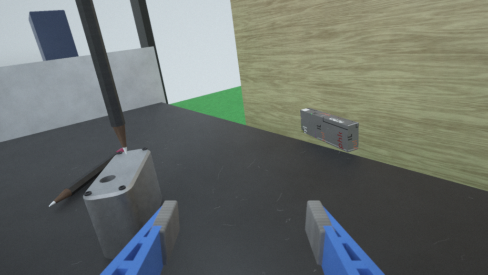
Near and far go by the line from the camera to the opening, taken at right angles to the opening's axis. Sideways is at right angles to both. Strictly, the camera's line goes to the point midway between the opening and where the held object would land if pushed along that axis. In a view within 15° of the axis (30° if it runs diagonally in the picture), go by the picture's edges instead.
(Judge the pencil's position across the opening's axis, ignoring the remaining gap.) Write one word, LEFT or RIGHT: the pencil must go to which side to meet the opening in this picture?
LEFT
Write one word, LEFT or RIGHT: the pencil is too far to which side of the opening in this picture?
RIGHT
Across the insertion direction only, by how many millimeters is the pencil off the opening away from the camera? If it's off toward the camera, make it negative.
+21.6 mm
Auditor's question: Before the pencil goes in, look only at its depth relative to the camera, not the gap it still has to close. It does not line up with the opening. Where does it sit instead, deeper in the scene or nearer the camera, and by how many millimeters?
Deeper in the scene, 21.6 mm
